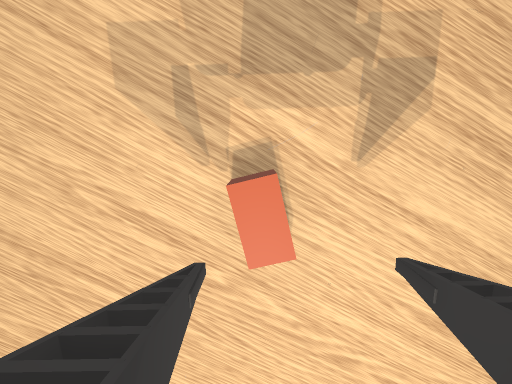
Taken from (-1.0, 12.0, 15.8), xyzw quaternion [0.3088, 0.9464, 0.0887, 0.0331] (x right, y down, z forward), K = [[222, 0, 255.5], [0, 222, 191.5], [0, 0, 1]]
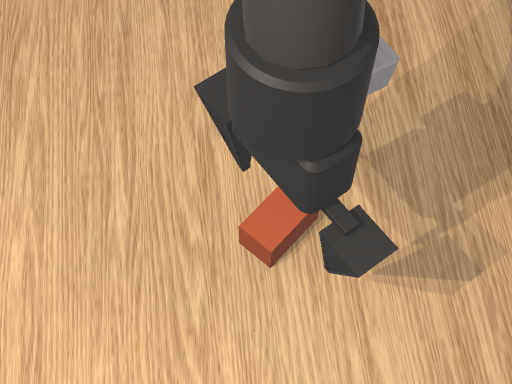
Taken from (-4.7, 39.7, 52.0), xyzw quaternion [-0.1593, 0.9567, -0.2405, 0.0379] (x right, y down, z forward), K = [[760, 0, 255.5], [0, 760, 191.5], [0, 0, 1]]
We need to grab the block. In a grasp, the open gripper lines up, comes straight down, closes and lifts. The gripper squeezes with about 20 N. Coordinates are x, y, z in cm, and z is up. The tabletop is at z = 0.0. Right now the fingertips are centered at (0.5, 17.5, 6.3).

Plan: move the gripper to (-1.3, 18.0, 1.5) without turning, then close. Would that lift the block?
No

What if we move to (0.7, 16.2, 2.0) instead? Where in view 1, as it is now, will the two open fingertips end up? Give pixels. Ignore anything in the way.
(206, 219) and (343, 216)

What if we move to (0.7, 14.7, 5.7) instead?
(168, 219) and (355, 214)
